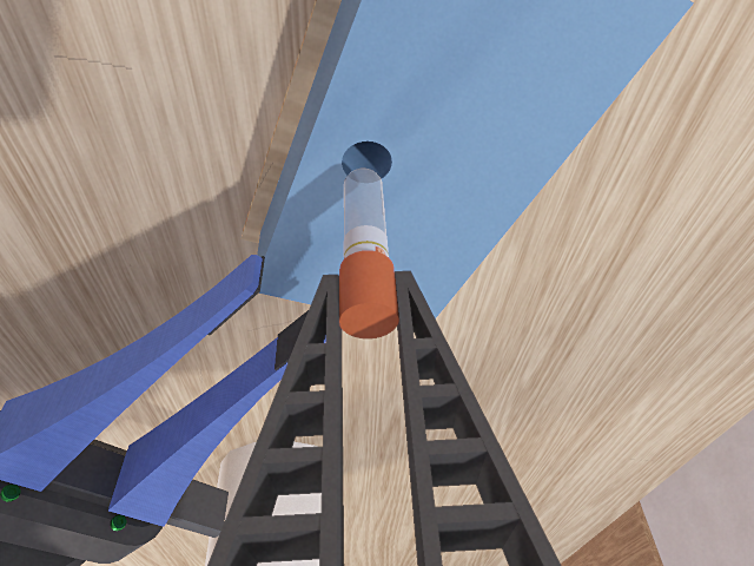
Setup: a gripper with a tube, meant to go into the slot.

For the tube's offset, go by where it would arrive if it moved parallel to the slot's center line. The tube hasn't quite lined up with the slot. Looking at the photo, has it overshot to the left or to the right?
It has overshot to the left.
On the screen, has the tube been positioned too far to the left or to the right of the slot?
It has been positioned too far to the left.
